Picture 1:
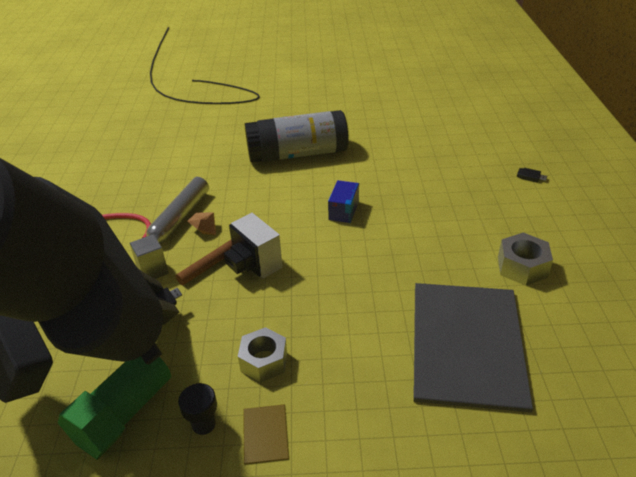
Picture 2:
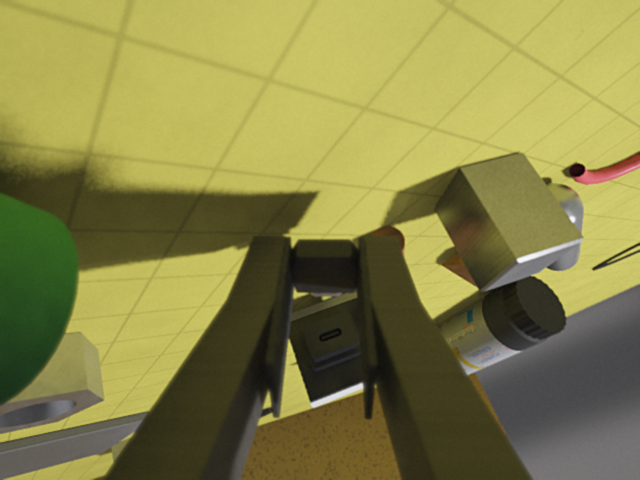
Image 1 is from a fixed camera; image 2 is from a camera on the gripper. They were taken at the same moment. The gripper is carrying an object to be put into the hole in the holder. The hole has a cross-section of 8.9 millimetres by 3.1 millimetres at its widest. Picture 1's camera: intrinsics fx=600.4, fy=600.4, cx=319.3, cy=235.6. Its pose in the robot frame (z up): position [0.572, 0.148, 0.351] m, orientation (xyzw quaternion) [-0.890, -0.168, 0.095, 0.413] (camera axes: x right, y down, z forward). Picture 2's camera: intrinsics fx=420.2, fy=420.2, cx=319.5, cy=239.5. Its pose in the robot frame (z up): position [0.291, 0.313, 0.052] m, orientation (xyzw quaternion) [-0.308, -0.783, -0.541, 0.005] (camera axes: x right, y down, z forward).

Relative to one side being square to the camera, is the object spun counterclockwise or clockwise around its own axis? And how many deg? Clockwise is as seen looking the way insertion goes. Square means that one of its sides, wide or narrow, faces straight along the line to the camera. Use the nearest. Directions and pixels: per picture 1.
Hard to tell from this view: somewhere between 5° clockwise and 40° counterclockwise. I'd look again from closer, or from another side.
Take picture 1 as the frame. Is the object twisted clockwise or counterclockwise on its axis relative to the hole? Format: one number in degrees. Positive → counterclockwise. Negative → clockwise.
-21
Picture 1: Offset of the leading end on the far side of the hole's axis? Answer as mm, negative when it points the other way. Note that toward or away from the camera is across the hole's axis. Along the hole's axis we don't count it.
0
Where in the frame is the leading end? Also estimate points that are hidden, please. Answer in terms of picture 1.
(180, 291)
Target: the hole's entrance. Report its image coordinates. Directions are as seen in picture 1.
(230, 263)
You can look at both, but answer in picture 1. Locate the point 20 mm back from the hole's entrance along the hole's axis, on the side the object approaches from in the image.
(209, 274)
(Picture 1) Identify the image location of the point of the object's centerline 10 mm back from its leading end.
(168, 297)
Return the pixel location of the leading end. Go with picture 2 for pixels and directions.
(326, 292)
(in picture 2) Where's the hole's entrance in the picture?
(330, 334)
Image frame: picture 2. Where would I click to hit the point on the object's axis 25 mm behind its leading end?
(324, 254)
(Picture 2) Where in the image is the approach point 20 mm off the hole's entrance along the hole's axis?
(329, 321)
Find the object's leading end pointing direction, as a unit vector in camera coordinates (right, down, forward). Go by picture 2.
[0.03, 0.44, 0.90]
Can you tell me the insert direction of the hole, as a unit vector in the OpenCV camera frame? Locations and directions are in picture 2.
[0.04, 0.43, 0.90]
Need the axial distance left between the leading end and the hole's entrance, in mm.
48 mm
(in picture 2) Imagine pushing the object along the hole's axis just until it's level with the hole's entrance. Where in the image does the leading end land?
(329, 332)
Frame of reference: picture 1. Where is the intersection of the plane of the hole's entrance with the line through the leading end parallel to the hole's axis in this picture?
(230, 264)
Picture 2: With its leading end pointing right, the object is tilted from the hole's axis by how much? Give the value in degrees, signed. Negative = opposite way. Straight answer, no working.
0
